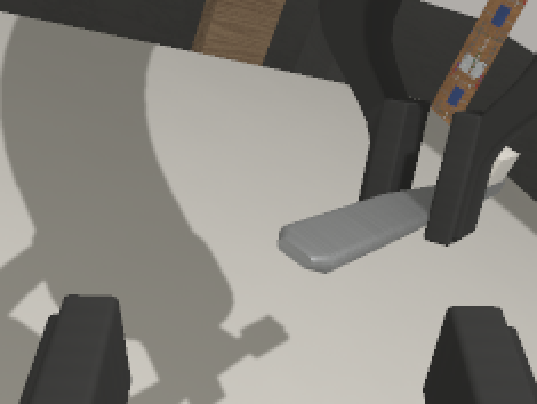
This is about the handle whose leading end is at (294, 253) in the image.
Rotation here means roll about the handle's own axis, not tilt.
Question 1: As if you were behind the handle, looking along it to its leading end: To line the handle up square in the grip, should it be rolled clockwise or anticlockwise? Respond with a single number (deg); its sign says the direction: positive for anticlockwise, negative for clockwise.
-19
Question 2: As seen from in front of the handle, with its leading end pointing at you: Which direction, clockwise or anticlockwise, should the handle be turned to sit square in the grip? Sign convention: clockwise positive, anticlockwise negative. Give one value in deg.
-19
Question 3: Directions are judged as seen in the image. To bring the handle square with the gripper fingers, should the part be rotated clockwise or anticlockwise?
Anticlockwise
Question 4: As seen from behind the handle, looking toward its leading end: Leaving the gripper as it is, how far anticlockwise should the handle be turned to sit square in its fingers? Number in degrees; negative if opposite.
-19
